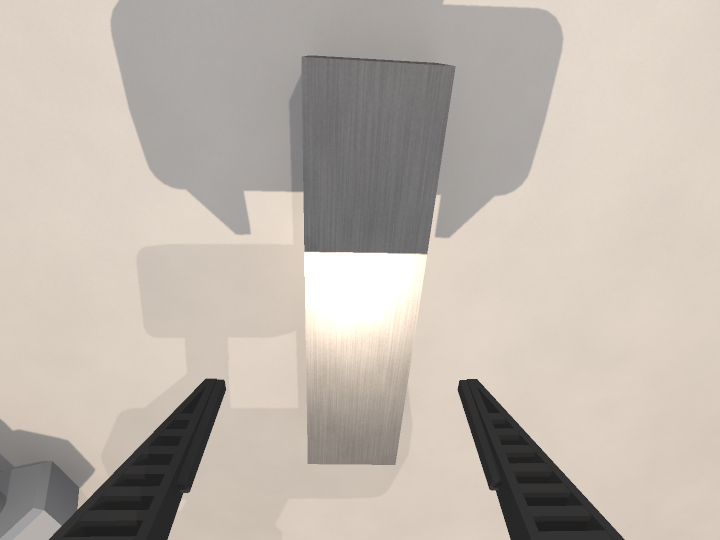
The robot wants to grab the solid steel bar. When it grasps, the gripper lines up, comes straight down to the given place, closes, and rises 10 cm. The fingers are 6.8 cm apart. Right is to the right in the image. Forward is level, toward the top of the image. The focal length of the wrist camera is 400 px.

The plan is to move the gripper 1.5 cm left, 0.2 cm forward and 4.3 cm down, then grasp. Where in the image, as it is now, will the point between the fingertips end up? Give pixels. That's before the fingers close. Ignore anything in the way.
[305, 299]

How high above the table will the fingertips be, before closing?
1.0 cm

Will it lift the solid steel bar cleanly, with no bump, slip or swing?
No.
